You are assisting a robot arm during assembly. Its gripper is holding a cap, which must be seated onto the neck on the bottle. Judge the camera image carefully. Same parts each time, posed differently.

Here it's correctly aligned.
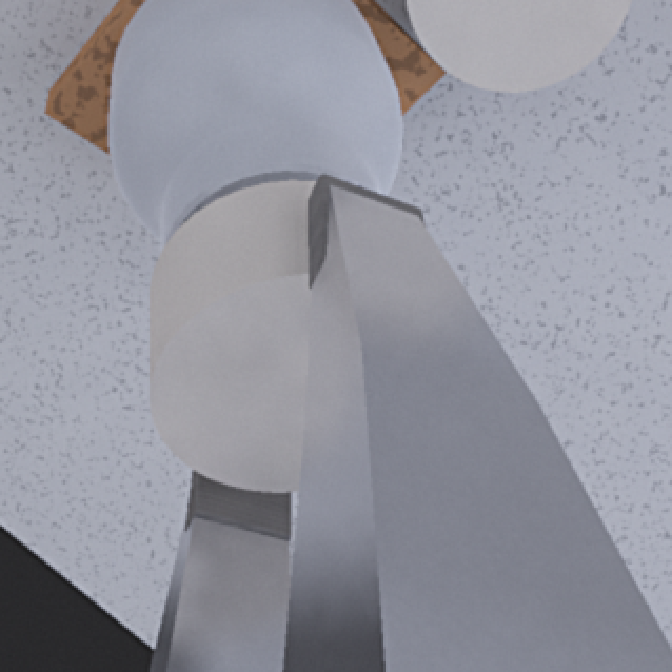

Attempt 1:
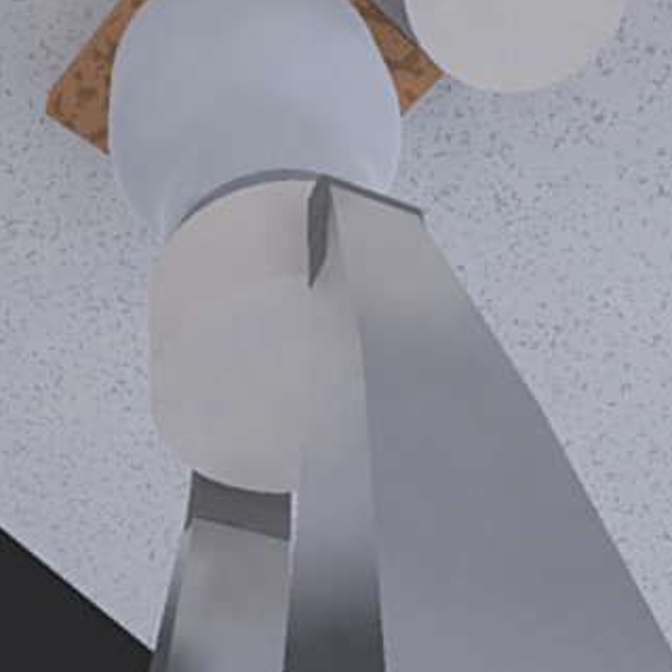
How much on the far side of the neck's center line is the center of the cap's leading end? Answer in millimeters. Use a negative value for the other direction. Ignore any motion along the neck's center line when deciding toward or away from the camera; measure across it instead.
0.0
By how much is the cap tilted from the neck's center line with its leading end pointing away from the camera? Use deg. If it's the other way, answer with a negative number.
0
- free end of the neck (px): (279, 266)
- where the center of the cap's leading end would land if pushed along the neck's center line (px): (280, 266)
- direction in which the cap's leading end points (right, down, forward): [-0.13, -0.63, 0.77]

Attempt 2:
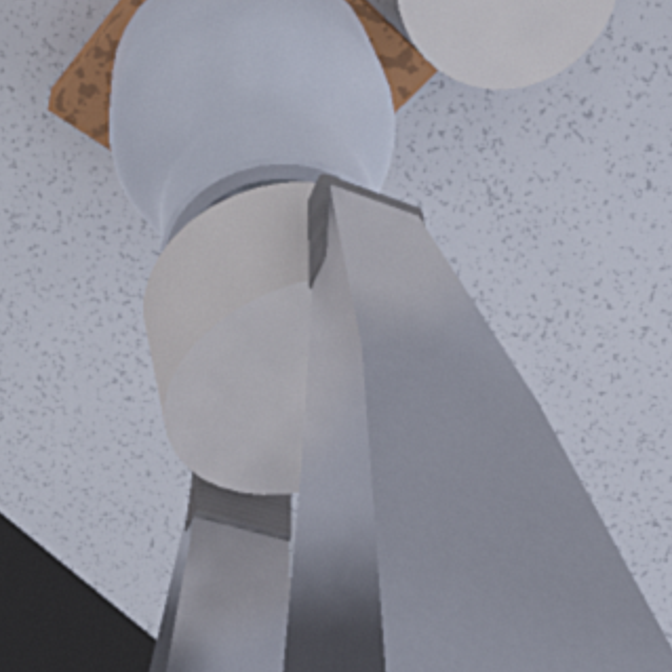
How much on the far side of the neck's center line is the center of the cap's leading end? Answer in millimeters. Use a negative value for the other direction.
-2.6
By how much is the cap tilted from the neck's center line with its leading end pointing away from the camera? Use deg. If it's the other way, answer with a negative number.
-2
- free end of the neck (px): (275, 258)
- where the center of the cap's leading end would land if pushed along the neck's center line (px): (270, 249)
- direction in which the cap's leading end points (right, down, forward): [-0.26, -0.63, 0.74]

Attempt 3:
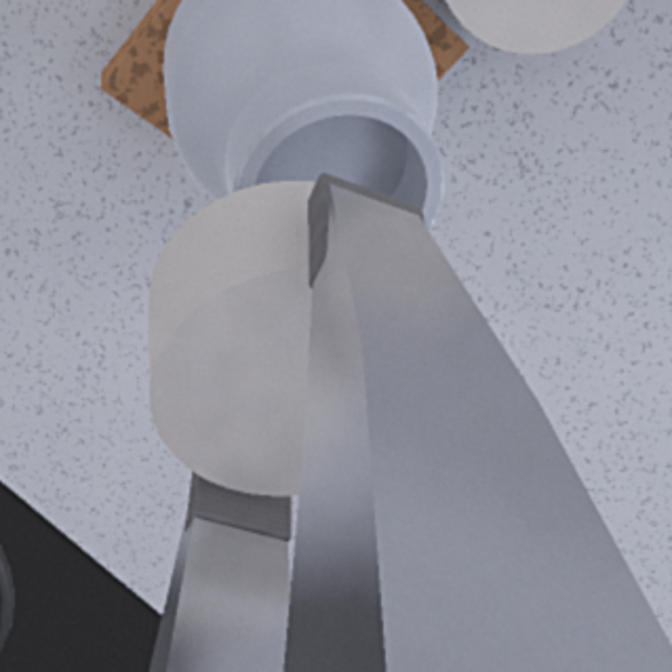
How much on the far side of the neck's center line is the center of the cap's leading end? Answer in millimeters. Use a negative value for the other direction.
0.5
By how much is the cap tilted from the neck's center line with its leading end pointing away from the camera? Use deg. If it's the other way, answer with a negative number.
-1
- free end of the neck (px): (340, 197)
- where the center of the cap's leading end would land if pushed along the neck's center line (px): (266, 224)
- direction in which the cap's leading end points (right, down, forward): [-0.14, -0.59, 0.80]
